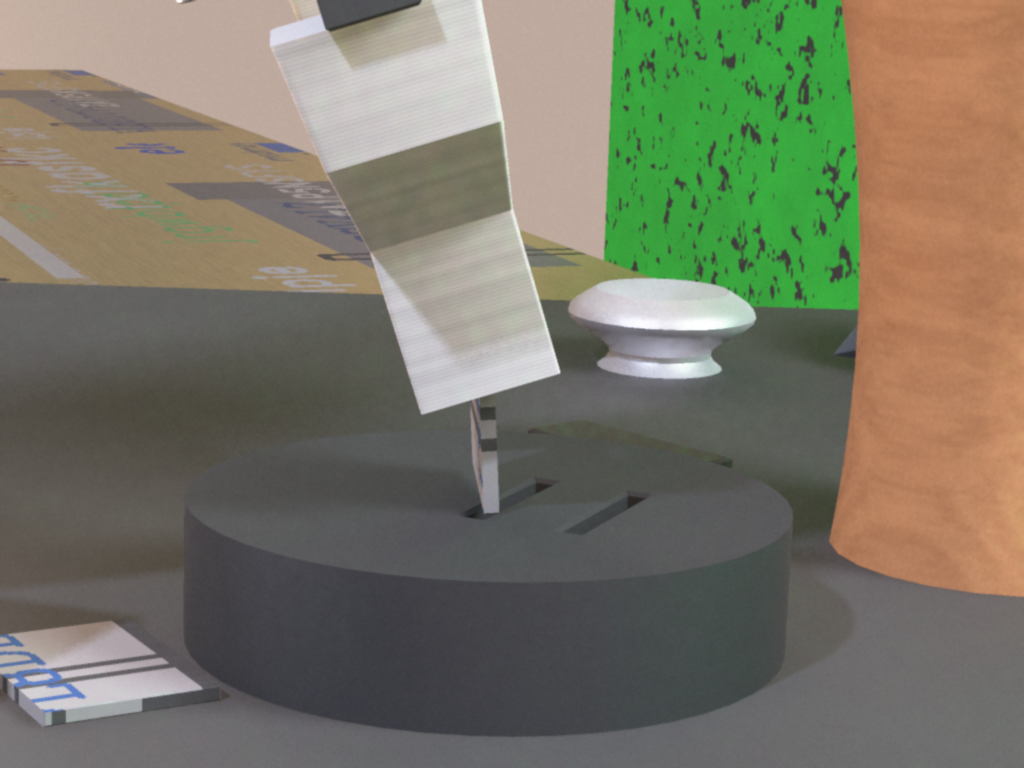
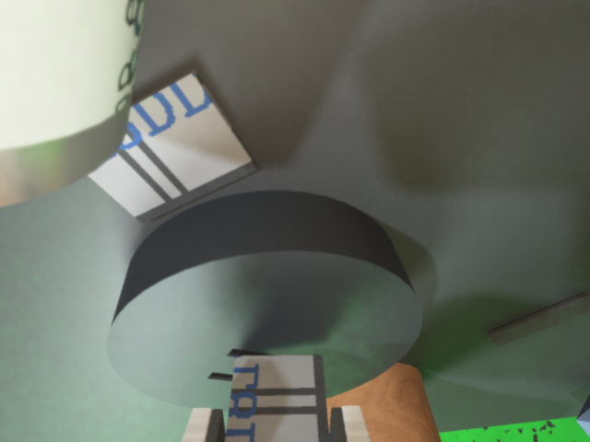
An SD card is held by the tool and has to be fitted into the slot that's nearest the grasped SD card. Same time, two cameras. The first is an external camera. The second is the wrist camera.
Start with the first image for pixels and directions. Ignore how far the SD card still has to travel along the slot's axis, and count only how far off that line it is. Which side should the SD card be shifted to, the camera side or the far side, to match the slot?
The camera side, 1.6 mm.
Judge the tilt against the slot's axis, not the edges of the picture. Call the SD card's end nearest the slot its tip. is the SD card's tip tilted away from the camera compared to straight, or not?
yes
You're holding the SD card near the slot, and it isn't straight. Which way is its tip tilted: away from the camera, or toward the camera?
away
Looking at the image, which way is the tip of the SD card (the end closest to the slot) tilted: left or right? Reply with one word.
right
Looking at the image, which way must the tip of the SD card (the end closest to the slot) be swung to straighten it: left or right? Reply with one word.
left
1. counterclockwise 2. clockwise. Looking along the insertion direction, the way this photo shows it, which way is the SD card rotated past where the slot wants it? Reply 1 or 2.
1
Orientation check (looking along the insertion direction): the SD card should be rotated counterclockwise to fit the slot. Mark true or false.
False
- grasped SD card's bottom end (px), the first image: [484, 484]
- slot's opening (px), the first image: [510, 497]
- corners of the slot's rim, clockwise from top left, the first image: [461, 515], [536, 478], [556, 481], [482, 518]
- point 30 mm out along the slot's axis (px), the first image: [517, 288]
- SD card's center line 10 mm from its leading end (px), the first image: [482, 417]
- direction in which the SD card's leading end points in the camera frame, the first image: [0.03, 0.95, 0.31]
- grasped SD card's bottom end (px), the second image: [279, 357]
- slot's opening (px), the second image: [272, 358]
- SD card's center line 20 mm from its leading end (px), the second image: [277, 437]
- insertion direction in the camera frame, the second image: [-0.12, -0.66, 0.74]
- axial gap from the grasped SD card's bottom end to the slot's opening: 1.5 mm
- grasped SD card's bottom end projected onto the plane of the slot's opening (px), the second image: [278, 352]
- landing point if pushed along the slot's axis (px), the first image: [484, 494]
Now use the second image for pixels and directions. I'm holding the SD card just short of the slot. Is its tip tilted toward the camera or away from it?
Away from the camera.
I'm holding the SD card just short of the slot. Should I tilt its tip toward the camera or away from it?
Toward the camera.
